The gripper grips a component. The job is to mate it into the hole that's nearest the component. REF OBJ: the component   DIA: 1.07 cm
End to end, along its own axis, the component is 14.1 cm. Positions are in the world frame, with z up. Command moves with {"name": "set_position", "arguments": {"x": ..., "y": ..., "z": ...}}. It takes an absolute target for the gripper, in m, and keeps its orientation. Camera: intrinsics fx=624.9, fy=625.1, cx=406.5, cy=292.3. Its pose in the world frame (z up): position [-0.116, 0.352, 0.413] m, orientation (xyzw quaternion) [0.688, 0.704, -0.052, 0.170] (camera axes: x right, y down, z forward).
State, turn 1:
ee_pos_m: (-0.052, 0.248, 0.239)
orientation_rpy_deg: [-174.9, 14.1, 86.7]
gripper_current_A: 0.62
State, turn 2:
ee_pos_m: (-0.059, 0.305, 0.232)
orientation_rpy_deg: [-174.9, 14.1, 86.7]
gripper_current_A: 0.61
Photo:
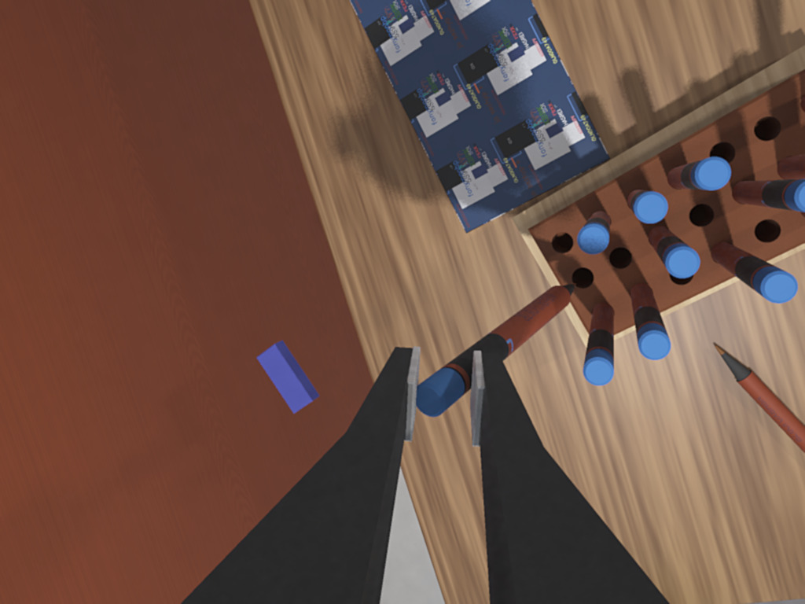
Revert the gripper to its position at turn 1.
{"name": "set_position", "arguments": {"x": -0.052, "y": 0.248, "z": 0.239}}
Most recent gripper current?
0.61 A
